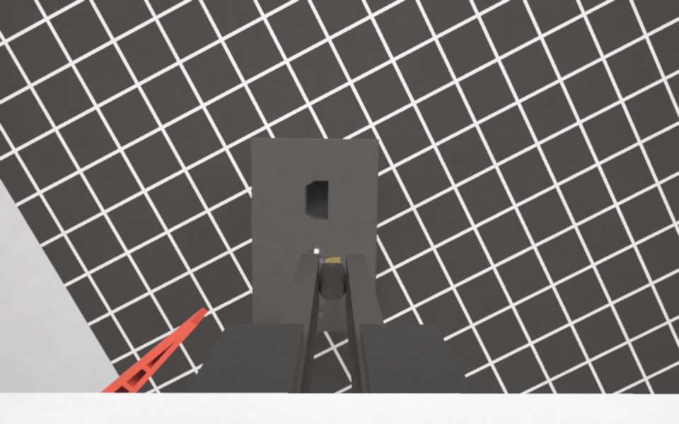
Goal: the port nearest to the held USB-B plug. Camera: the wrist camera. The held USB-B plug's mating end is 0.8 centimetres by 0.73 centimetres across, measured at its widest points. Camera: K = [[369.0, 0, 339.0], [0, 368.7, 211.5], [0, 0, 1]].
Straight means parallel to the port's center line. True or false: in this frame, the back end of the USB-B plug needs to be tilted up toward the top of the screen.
True
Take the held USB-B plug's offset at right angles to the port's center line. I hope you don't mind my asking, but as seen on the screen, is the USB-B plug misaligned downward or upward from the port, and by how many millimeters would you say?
Downward, 2 mm
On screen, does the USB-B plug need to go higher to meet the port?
Yes
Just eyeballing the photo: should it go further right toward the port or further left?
It should go further left.
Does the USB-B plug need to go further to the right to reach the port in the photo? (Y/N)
N
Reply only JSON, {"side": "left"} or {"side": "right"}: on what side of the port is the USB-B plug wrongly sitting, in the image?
{"side": "right"}
